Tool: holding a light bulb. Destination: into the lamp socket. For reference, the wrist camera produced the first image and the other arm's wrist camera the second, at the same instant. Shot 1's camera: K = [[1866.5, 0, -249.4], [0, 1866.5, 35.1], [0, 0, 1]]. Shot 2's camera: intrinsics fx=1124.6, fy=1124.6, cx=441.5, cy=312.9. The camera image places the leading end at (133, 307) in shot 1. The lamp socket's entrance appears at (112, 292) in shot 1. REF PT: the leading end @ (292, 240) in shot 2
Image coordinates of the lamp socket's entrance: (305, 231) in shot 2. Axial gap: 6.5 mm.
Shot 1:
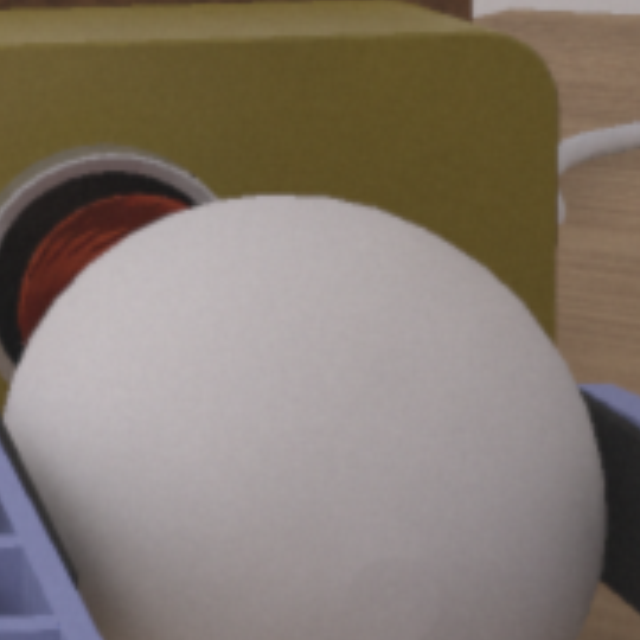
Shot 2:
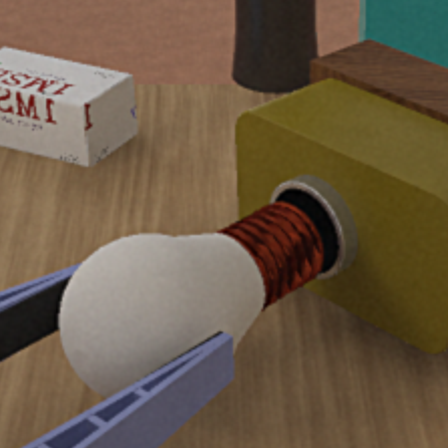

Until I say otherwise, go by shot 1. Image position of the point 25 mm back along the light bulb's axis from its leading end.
(192, 374)
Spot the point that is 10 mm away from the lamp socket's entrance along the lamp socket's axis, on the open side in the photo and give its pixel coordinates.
(127, 316)
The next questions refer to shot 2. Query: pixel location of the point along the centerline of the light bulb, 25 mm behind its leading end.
(232, 275)
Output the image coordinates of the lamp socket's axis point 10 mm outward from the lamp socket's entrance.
(281, 243)
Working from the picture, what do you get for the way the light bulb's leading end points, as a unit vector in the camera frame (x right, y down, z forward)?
[0.58, -0.43, 0.70]
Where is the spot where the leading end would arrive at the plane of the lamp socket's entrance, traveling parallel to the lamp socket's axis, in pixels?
(308, 232)
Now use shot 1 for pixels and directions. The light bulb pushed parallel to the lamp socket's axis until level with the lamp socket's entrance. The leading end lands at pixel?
(123, 291)
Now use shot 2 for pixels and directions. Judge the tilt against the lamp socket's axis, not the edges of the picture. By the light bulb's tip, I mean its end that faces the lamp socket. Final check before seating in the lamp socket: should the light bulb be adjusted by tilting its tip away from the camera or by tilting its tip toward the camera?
It should be adjusted by tilting its tip 2° toward the camera.
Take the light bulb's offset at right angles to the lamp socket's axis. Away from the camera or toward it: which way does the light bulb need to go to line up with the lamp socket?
away
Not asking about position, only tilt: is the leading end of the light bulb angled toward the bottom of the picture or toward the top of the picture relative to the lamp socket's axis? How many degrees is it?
2° up
